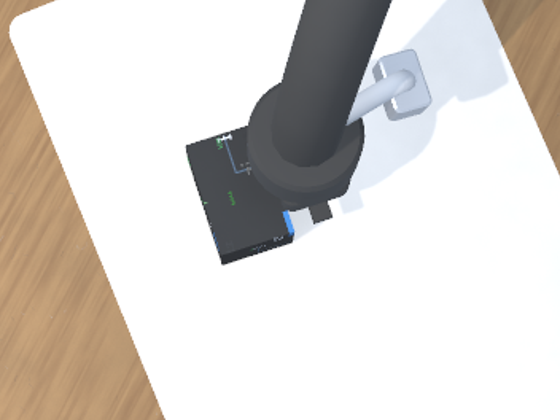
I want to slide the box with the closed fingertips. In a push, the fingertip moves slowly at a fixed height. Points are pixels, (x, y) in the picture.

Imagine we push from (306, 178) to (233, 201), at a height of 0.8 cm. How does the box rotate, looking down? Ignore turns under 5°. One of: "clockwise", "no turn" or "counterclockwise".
no turn
